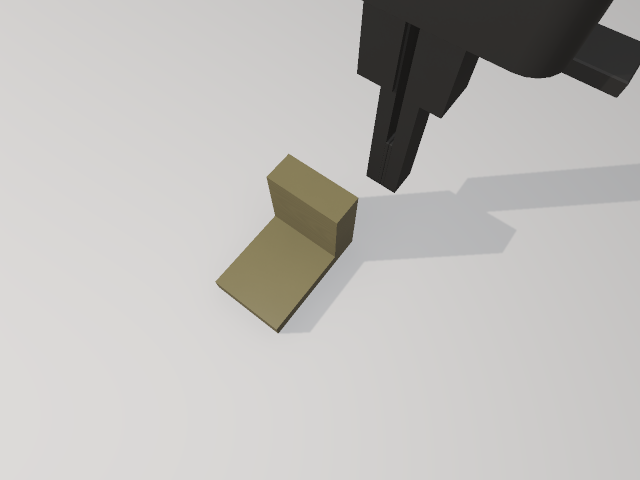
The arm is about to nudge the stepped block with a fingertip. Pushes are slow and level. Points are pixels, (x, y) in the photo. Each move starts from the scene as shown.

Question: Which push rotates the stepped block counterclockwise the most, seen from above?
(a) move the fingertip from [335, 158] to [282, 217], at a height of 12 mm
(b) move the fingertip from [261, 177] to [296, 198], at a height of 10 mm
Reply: (a)

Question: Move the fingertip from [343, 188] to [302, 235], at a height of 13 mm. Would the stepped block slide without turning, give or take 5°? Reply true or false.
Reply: true

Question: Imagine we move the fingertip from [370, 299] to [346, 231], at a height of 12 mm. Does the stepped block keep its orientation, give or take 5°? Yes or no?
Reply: No

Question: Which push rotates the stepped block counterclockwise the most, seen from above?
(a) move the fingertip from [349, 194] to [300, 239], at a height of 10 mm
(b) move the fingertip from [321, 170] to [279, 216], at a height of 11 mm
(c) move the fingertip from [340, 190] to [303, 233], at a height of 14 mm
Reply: (b)

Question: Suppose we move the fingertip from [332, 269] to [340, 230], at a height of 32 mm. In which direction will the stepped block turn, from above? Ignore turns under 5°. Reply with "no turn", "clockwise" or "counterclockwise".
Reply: counterclockwise
